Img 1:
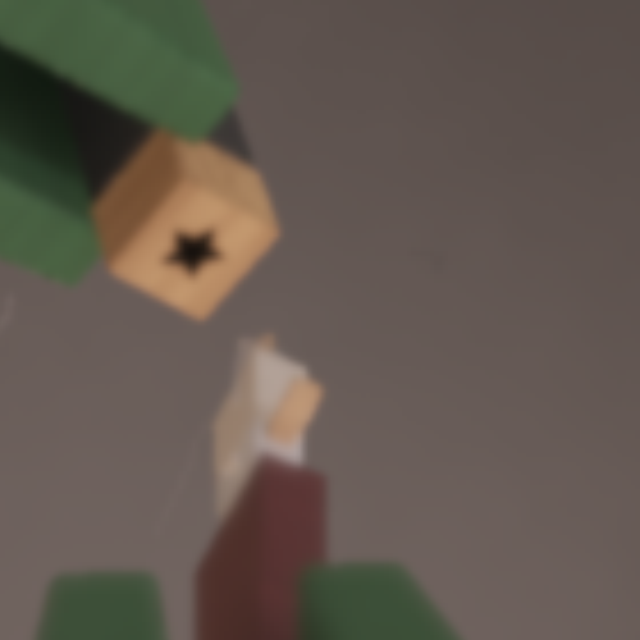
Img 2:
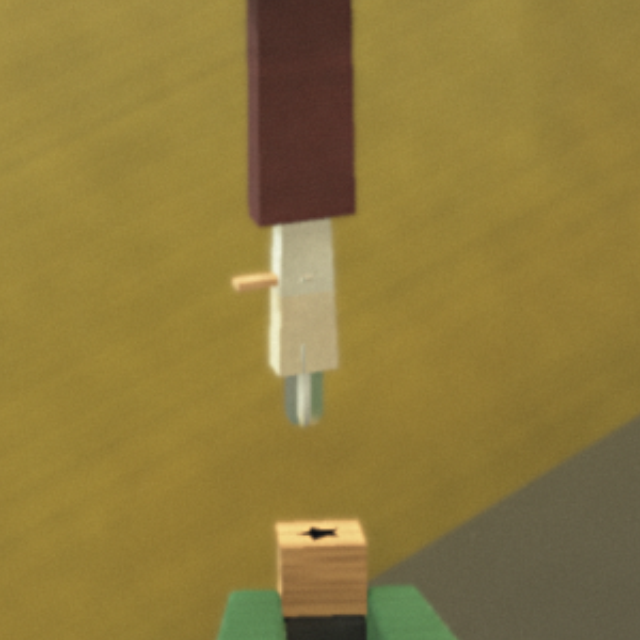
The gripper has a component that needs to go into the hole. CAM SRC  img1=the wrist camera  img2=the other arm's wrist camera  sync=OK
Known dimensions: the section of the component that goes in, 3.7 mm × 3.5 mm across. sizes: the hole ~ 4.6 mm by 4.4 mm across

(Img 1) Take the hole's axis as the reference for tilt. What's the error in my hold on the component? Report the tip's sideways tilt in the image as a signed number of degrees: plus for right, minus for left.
9°
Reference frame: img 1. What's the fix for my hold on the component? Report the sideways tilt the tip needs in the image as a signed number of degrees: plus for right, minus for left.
-9°
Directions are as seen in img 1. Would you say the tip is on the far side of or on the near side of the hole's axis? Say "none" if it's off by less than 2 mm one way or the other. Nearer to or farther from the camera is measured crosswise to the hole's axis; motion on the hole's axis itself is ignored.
none
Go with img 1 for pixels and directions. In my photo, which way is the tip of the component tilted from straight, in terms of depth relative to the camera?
Away from the camera
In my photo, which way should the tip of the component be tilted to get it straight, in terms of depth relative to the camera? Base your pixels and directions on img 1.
Toward the camera
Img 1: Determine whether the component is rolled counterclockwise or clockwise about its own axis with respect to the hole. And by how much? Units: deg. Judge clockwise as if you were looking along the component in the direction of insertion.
counterclockwise, 13°
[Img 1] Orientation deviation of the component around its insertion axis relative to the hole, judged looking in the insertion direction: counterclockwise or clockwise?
counterclockwise
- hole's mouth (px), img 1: (193,251)
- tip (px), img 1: (259,350)
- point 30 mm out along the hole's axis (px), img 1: (287,552)
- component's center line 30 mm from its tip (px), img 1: (258,615)
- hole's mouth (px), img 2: (320,533)
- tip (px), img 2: (304,422)
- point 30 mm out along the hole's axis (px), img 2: (314,225)
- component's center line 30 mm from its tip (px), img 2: (300,112)
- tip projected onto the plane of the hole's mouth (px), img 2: (306,528)
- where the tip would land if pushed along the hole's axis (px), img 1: (226,250)
